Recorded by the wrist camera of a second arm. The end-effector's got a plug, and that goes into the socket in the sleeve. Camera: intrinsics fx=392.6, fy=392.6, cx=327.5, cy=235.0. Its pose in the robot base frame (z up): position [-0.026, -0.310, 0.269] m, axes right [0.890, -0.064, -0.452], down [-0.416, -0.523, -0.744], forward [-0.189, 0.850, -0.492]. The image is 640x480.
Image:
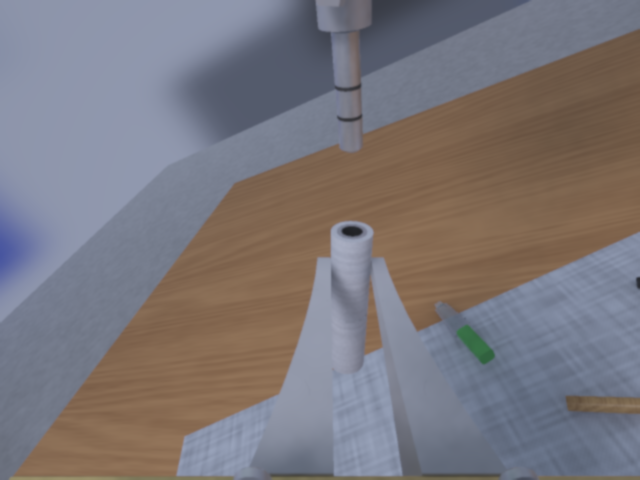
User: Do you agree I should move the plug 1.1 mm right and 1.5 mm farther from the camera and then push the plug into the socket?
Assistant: Not yet. Tilt the plug's back end 5° right and 9° farther from the camera, pivoting on its leading end. Then make that move, and push it straight in.
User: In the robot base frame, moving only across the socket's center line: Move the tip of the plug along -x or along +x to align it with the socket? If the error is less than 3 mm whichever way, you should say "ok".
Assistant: ok
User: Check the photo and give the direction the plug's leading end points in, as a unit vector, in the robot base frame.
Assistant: [-0.36, 0.12, -0.92]
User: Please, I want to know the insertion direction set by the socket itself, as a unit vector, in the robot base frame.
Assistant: [-0.46, -0.01, -0.89]
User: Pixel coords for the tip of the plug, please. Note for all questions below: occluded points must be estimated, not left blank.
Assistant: [351, 149]
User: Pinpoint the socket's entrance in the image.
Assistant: [352, 231]
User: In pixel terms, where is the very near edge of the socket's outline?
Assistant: [351, 236]
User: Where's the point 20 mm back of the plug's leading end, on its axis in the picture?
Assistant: [347, 72]
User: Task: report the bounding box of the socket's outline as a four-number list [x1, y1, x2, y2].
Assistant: [341, 226, 363, 236]
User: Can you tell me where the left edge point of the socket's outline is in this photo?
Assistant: [341, 230]
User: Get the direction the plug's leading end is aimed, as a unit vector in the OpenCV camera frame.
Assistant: [0.09, 0.77, 0.63]
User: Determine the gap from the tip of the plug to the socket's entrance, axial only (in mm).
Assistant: 26.4
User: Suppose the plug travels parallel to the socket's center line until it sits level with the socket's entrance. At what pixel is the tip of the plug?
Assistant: [348, 233]
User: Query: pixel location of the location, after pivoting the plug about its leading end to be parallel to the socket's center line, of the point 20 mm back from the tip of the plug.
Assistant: [354, 69]
